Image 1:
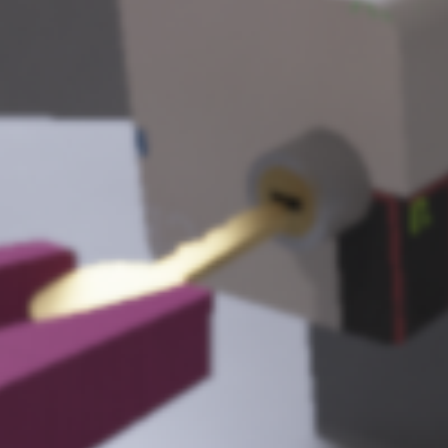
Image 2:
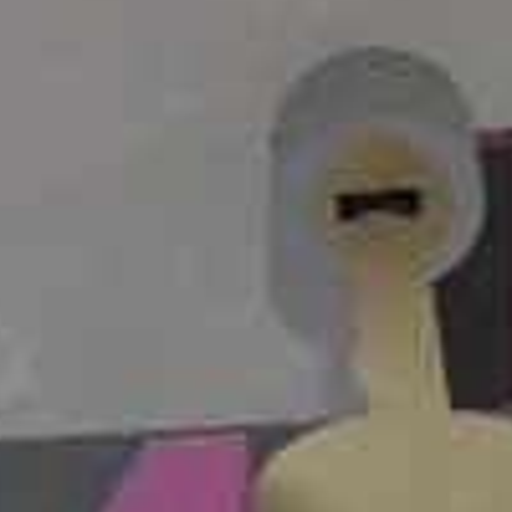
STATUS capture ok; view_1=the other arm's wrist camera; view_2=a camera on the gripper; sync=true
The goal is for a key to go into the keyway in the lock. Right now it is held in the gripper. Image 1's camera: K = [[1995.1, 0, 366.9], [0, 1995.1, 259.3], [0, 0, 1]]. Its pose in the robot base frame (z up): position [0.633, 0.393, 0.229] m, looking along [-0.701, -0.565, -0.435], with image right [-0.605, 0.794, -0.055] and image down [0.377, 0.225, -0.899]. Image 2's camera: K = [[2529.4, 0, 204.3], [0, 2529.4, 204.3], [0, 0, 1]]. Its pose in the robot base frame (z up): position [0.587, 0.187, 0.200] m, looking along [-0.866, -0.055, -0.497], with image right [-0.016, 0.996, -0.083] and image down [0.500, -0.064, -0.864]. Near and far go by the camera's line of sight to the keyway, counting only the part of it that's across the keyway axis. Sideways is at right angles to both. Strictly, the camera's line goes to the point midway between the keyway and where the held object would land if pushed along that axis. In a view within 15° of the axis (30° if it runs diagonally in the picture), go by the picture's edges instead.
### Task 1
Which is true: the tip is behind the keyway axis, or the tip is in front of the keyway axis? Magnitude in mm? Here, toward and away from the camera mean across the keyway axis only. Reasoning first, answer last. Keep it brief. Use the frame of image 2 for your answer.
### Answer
Image 2: tip at (379, 224), keyway at (379, 205)
Image 1: tip at (281, 210), keyway at (286, 202)
Let g be the gap along the axis, d the offset away from image 2's camera, and s the offset to the right in image 2
s ≈ -0.1 mm
In image 2 it looks 1.6 mm out along the axis: 0.5 g + 0.87 d = 1.6
In image 1 it looks 1.5 mm out along the axis: 0.73 g + 0.37 d - 0.58 s = 1.5
Solving: g = 1.5 mm, d = 1.0 mm
Answer: 1.0 mm behind

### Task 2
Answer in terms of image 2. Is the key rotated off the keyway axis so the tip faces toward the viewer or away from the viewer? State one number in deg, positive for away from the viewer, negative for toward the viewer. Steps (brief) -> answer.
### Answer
Tip at (379, 224)
30 mm back along its center line: (404, 429)
If it were straight, that would be at (397, 429)
The difference has a component of 0.6 px away from the viewer
At about 11.07 px/mm, that's 0.6 / 11.07 = 0.1 mm
Its tail end leans asin(0.1 / 30) = 0° that way
Answer: 0

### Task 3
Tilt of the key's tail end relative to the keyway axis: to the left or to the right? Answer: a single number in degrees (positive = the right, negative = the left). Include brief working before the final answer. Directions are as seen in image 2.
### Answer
Tip at (379, 224)
30 mm back along its center line: (404, 429)
If it were straight, that would be at (397, 429)
The difference has a component of 6.6 px to the right
At about 13.51 px/mm, that's 6.6 / 13.51 = 0.5 mm
Its tail end leans asin(0.5 / 30) = 1° that way, so its tip points to the left
Answer: +1
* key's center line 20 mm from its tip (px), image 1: (203, 255)
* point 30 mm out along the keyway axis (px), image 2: (396, 406)
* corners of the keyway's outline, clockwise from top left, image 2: (336, 193), (420, 188), (422, 216), (338, 222)
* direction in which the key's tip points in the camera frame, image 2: [0.00, -0.50, 0.87]
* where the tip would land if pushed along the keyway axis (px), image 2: (379, 216)
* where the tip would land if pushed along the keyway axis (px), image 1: (286, 207)
